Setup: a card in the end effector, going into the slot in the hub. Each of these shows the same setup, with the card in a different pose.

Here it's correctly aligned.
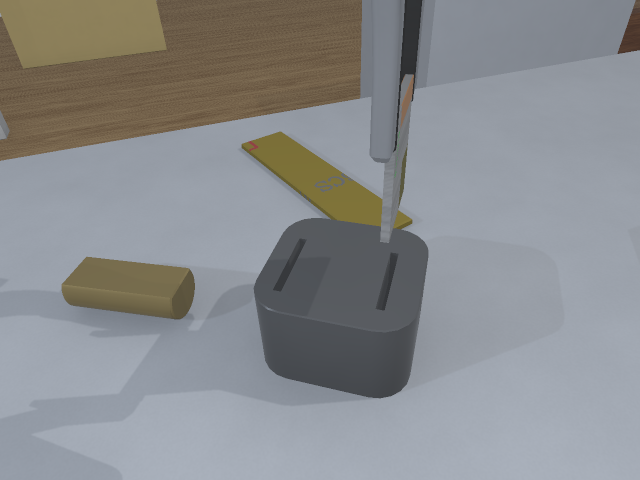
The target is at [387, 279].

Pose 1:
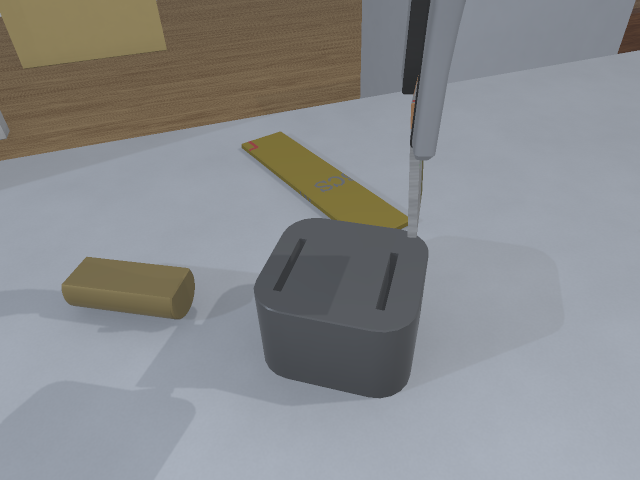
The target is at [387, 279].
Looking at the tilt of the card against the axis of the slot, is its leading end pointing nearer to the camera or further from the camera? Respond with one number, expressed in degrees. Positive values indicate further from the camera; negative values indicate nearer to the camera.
-5.0
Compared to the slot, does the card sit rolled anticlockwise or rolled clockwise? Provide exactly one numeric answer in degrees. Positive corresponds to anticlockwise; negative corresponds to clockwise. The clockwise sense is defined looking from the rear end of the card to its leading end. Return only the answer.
+3.1

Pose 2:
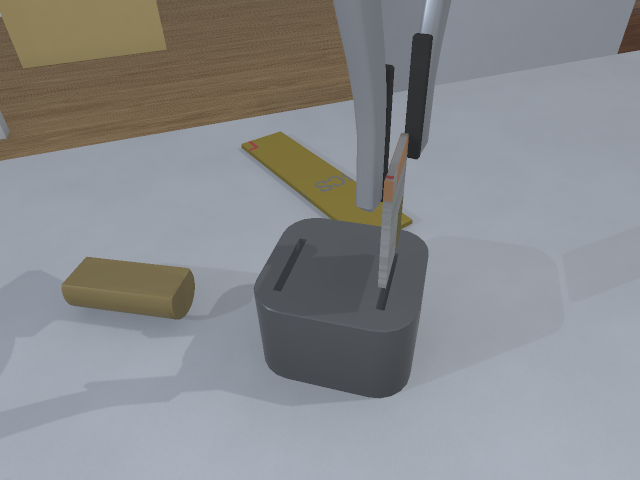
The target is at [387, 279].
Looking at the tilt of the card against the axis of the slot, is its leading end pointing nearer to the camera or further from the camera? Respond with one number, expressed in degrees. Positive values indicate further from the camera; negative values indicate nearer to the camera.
-0.1
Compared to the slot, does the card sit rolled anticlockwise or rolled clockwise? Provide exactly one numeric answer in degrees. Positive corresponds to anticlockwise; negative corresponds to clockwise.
0.0

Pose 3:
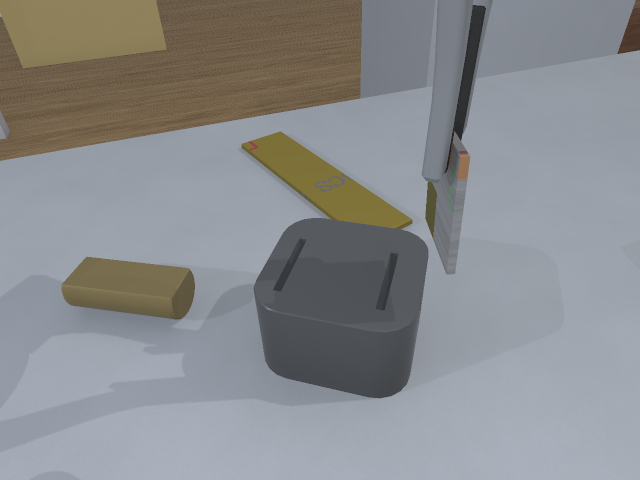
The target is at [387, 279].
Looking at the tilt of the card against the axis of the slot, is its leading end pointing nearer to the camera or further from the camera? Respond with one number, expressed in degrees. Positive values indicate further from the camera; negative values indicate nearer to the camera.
-0.2
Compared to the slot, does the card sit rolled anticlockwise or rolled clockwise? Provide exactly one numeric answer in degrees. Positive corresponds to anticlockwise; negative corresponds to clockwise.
+18.4

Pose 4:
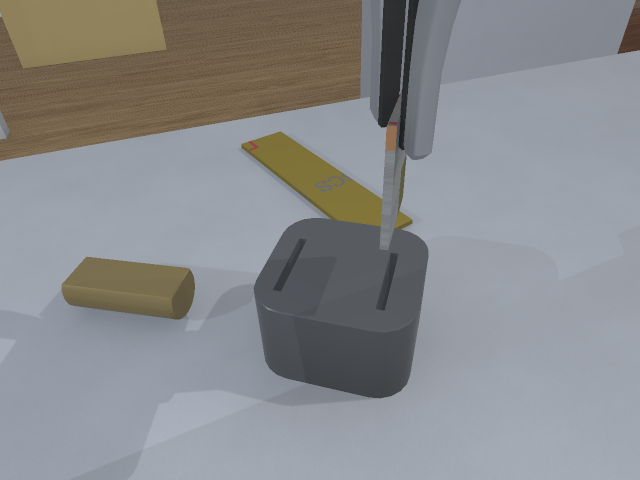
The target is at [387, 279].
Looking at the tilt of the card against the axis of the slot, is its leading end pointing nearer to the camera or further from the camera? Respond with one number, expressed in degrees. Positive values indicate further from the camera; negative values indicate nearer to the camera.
0.0
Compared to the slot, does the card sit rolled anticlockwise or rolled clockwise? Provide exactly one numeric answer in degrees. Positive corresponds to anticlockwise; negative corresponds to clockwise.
0.0

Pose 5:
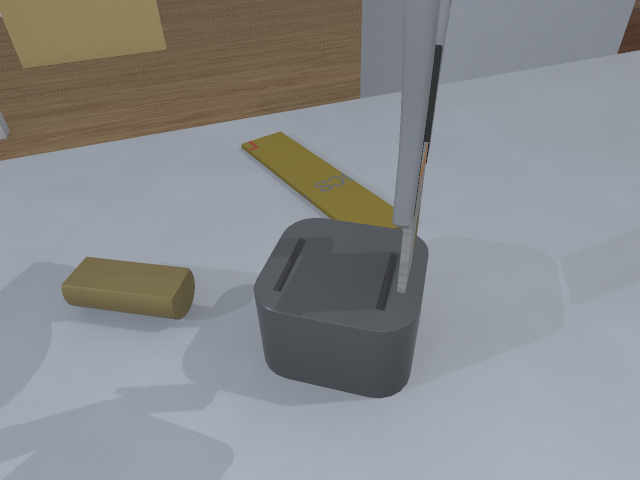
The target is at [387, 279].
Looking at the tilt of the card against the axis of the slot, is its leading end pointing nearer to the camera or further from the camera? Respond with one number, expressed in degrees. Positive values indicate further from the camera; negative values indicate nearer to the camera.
-2.5
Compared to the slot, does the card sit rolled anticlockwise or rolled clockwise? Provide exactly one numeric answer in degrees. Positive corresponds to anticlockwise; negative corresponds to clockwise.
0.0

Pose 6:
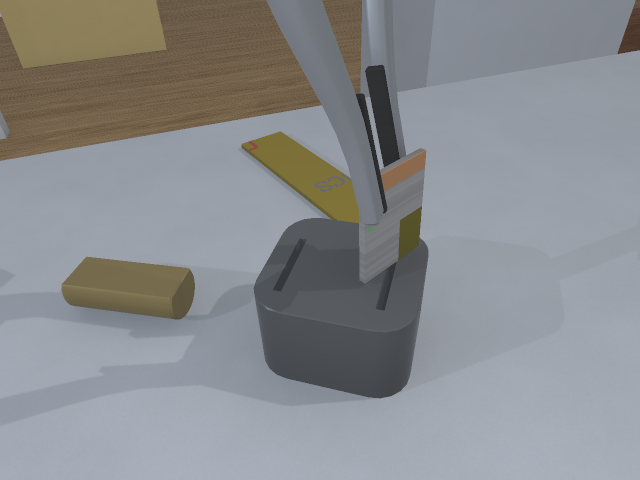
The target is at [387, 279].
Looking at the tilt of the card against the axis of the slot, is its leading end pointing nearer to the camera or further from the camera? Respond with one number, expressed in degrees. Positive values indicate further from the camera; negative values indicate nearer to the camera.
-1.8
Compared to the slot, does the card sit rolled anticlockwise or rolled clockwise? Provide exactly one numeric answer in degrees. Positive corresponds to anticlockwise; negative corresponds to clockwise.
-30.9
